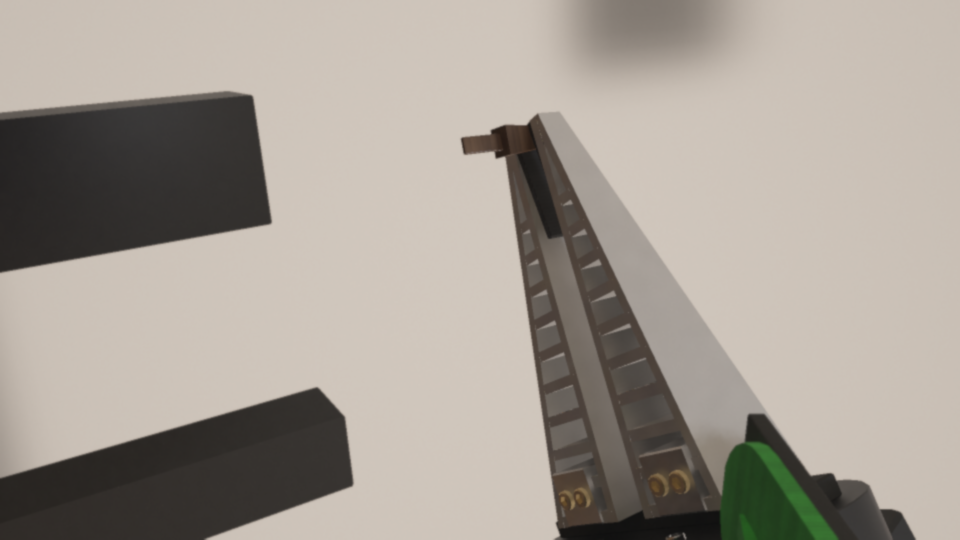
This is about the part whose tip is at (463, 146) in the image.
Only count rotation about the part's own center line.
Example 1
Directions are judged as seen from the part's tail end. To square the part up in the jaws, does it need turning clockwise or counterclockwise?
Clockwise
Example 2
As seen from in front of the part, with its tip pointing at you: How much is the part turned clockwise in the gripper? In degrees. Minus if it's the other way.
+17
